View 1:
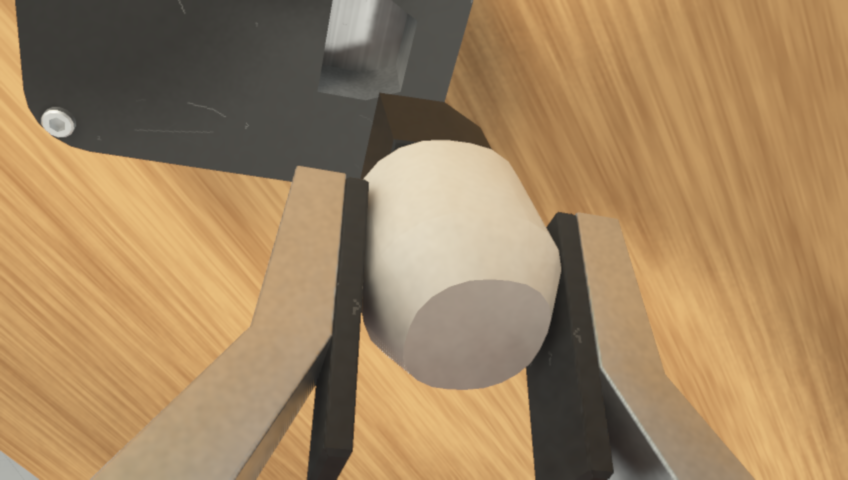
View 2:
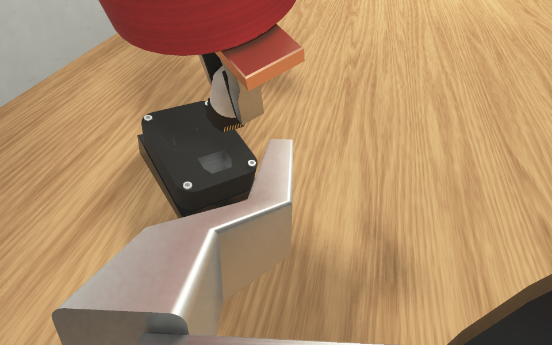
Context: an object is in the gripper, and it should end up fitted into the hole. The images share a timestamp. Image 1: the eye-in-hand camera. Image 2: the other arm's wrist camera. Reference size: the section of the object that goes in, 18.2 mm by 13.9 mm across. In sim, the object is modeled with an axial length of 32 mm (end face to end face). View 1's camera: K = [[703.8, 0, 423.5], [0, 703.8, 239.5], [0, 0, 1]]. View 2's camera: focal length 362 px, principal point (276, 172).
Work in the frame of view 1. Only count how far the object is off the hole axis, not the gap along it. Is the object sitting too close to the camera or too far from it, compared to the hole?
Too far
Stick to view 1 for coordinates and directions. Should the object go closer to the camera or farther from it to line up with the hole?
Closer
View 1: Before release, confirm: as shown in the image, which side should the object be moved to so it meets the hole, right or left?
Left
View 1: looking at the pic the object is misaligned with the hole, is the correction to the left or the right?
to the left
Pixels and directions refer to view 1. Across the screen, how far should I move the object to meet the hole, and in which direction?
4.9 mm to the left
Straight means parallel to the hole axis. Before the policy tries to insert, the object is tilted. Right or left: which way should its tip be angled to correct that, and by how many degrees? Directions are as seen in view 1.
Right, 5 degrees
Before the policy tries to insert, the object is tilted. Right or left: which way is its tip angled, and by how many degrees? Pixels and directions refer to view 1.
Left, 5 degrees
